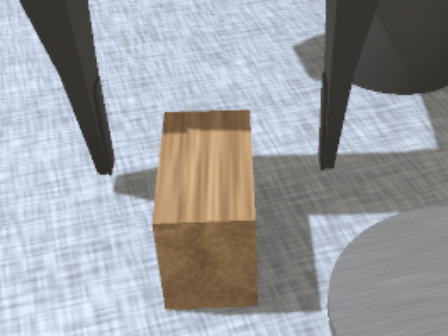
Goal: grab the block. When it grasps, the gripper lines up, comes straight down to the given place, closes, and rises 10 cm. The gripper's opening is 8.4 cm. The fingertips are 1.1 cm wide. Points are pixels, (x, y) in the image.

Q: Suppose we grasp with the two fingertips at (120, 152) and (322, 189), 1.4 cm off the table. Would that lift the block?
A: Yes.
